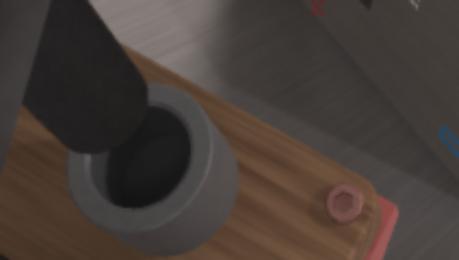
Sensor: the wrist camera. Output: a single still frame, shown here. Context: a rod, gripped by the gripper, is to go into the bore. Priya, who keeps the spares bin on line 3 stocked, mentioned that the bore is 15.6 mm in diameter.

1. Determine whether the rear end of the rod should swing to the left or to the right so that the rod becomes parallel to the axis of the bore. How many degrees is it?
right, 2°
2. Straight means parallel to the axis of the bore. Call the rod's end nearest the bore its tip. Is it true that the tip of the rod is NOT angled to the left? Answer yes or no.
yes
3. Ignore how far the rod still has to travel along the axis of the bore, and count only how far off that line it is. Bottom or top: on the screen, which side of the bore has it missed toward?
top
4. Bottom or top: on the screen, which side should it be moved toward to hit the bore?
bottom
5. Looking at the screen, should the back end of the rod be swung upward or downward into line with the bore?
downward
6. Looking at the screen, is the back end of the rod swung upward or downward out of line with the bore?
upward
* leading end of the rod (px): (100, 106)
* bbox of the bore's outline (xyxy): [88, 105, 189, 207]
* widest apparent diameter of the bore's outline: 110 px
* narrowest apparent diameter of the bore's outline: 92 px
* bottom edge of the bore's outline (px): (130, 207)
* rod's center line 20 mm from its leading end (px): (53, 50)
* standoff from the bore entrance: 15.7 mm
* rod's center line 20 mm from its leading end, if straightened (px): (55, 63)
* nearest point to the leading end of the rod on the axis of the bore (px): (111, 129)
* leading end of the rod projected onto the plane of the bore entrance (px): (129, 133)
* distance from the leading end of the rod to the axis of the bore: 4.0 mm
